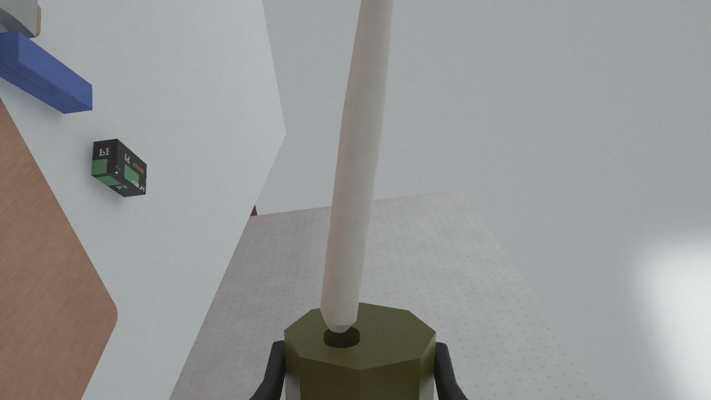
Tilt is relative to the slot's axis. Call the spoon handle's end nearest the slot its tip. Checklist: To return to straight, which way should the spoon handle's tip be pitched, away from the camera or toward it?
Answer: The tip should be pitched 6° toward the camera.
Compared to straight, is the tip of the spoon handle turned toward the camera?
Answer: No
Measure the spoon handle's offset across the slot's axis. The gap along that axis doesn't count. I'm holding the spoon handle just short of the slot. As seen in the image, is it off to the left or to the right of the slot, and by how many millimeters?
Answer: To the left, 2 mm
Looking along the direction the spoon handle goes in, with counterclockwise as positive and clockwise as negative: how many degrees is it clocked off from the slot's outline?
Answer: 23°
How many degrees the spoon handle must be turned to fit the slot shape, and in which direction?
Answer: 23° clockwise
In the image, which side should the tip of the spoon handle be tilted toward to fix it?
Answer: Right
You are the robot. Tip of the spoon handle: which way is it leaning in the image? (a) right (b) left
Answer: b
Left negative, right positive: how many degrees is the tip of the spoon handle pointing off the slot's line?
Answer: -6°
